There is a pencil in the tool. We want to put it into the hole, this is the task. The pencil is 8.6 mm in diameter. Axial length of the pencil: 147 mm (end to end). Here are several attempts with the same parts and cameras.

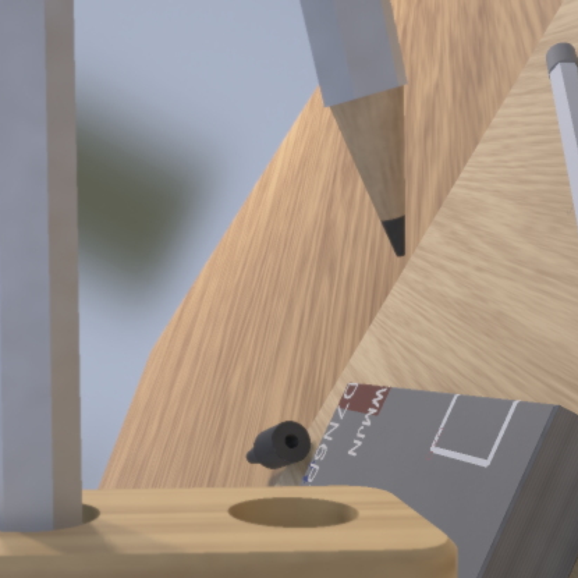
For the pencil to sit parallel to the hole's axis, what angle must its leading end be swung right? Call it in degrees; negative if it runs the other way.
-11.9
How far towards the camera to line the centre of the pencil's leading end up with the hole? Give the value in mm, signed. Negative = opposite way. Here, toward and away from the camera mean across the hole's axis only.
13.1
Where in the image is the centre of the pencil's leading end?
(400, 255)

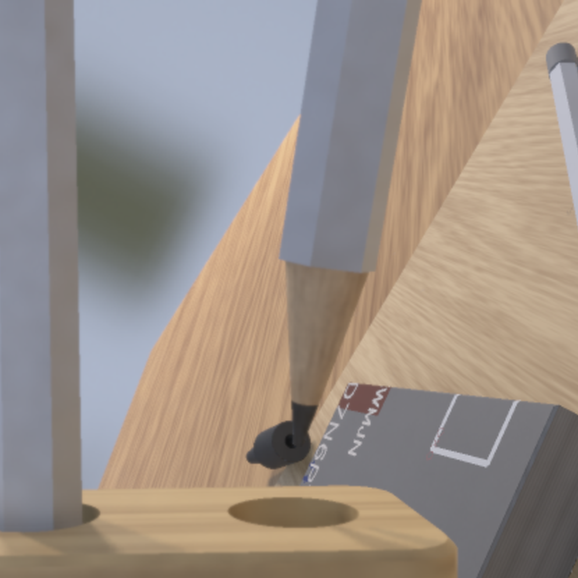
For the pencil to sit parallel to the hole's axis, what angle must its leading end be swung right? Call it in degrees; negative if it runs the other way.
9.4
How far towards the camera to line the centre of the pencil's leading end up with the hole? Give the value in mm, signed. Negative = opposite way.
0.2
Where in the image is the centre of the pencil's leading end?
(298, 444)

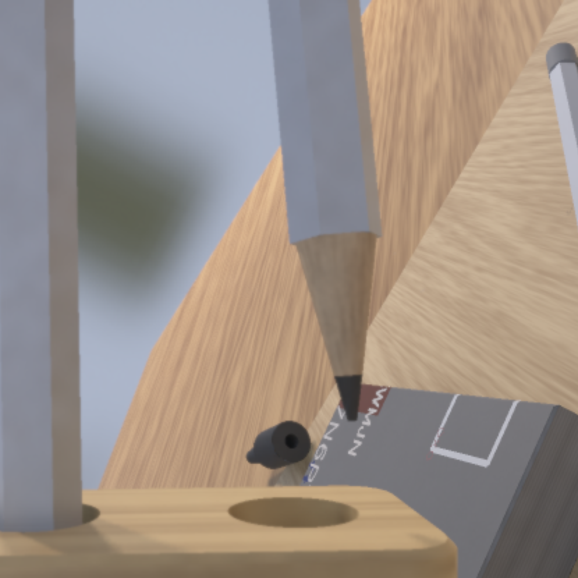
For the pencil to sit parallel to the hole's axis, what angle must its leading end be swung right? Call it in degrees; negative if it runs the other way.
-4.3
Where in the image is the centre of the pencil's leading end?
(352, 420)
